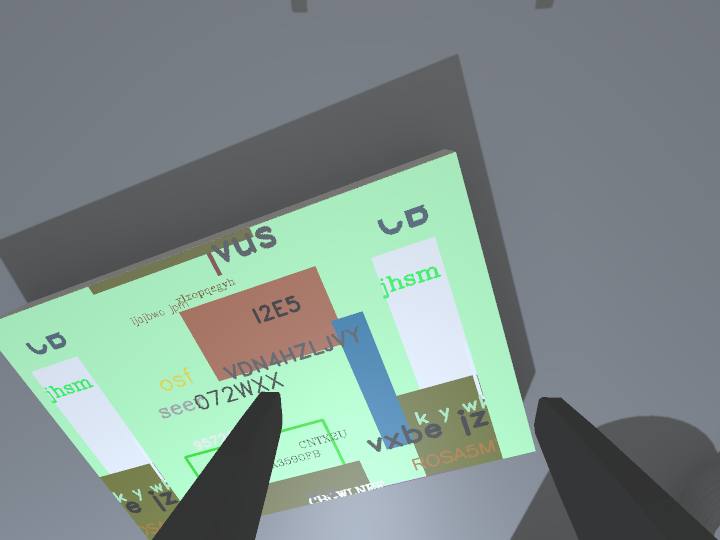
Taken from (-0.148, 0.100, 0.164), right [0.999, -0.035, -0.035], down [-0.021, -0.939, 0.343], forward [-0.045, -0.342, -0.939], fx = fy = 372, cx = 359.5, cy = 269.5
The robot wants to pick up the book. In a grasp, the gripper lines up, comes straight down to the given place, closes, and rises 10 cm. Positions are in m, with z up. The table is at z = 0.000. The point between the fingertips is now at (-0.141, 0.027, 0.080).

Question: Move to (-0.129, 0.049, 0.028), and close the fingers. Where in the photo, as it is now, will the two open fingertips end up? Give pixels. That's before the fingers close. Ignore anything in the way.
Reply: (336, 269) and (520, 271)

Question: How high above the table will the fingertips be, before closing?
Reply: 0.028 m

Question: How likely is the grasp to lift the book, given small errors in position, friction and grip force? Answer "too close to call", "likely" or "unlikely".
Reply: unlikely

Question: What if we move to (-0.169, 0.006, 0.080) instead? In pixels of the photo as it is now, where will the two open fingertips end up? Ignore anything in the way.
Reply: (195, 463) and (429, 469)

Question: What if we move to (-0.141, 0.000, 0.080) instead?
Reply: (290, 477) and (525, 484)
